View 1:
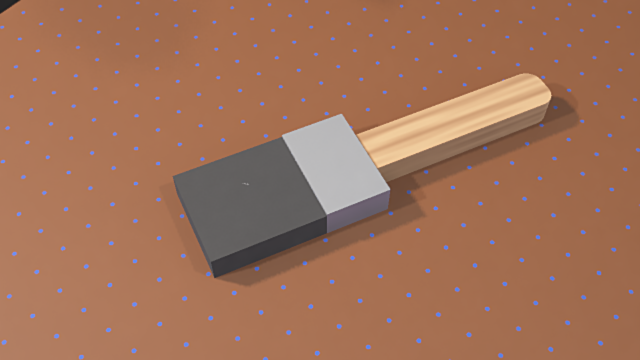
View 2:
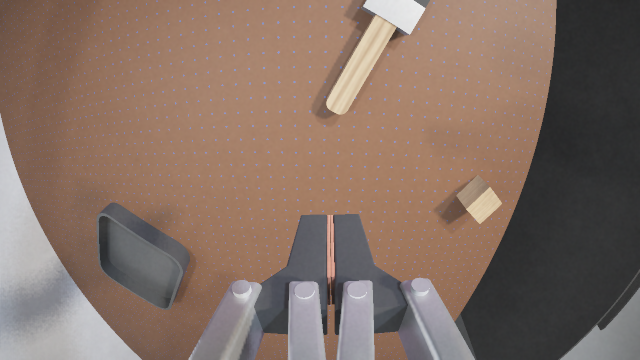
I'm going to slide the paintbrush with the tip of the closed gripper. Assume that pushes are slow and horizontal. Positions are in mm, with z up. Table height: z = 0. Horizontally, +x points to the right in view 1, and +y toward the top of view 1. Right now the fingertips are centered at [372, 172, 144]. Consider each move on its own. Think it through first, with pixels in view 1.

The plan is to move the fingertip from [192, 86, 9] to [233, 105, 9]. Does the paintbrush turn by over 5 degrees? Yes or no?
Center of mass: [351, 165]
Path: [99, 256] to [220, 210]
The line of the push goes through the center of mass.
That leaves almost no lever to turn it.
Answer: No

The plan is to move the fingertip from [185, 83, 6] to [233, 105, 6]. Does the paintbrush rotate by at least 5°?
Center of mass: [351, 165]
Path: [82, 269] to [222, 215]
The line of the push goes through the center of mass.
That leaves almost no lever to turn it.
Answer: No

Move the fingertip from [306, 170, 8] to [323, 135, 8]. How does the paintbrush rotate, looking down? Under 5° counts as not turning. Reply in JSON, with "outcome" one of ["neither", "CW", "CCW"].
Center of mass: [351, 165]
Path: [406, 84] to [455, 150]
Looking along the push, its line passes 40 mm left of the center of mass.
Pushing on the left turns it clockwise.
Answer: {"outcome": "CW"}

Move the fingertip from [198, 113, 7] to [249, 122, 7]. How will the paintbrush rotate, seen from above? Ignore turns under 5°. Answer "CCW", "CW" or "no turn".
Center of mass: [351, 165]
Path: [128, 196] to [266, 177]
Looking along the push, its line passes 1 mm right of the center of mass.
That leaves almost no lever to turn it.
Answer: no turn
